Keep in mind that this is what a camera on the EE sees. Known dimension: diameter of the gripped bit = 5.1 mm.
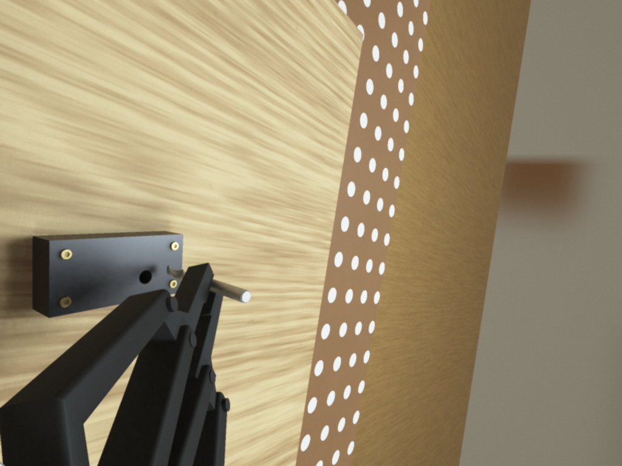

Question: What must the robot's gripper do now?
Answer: Tilt the gripped bit's rear end 2° up in the image and 6° away from the camera, pivoting on its leading end. Shift the gripped bit 6.0 mm down in the image and 6.4 mm towards the camera. Then push it straight in.
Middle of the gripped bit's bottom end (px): (168, 270)
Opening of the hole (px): (145, 277)
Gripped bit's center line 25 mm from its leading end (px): (199, 280)
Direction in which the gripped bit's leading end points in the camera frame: [-0.75, -0.12, 0.65]
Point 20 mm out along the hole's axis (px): (172, 285)
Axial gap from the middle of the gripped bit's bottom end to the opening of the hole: 5.8 mm
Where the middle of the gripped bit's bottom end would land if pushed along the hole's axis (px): (161, 268)
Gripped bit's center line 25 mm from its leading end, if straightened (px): (204, 279)
